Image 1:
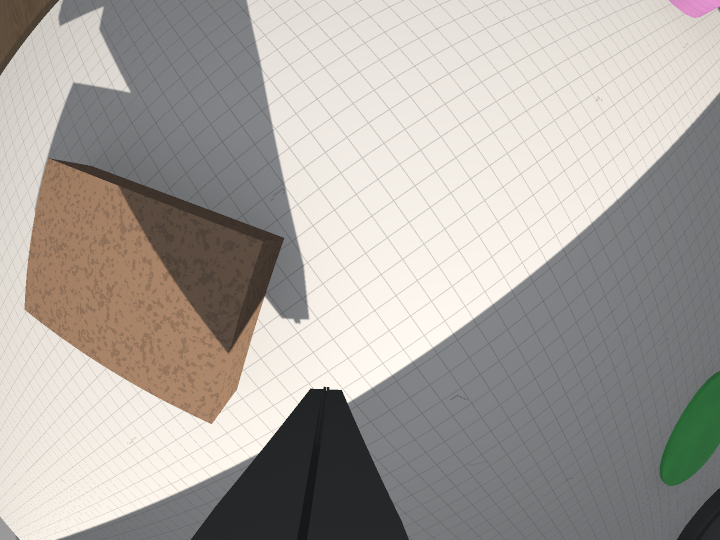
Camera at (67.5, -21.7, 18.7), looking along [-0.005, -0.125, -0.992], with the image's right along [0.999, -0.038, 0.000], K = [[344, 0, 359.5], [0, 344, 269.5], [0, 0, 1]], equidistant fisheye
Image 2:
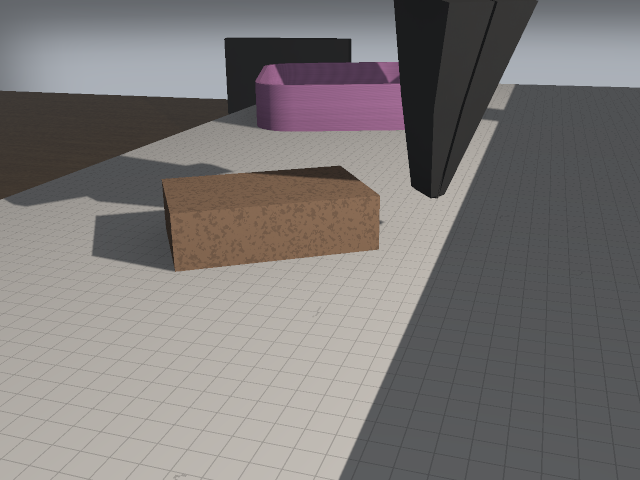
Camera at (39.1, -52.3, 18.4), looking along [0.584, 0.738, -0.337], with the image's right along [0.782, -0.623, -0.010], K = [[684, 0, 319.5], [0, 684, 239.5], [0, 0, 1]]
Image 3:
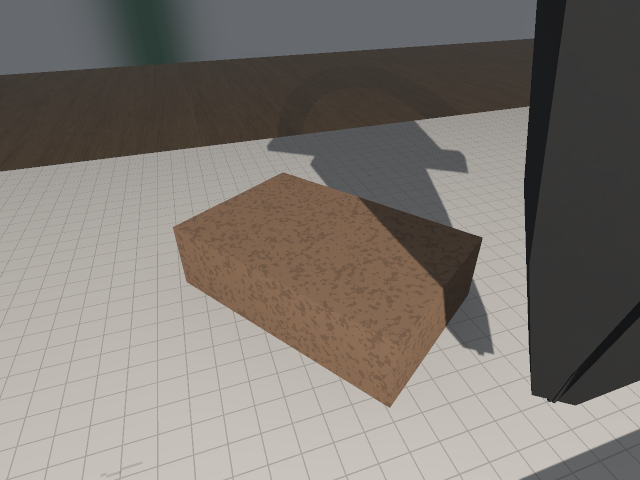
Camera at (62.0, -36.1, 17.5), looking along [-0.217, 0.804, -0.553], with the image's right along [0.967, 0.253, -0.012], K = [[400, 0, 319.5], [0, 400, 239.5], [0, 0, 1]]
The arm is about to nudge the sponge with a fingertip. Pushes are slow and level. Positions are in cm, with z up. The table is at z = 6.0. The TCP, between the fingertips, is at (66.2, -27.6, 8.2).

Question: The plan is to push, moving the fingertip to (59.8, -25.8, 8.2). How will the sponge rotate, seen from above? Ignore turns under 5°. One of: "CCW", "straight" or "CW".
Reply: CW

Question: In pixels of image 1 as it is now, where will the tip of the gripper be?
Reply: (155, 352)

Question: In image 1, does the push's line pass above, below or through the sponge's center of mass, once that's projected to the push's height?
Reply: Below it

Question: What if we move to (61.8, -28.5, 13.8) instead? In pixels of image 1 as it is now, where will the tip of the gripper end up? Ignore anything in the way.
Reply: (140, 525)

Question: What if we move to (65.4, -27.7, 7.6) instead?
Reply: (308, 399)

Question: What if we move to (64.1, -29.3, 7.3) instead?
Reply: (279, 429)

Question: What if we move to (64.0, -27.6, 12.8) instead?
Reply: (221, 491)

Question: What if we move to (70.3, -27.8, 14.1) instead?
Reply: (504, 529)

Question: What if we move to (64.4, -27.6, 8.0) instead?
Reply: (278, 401)
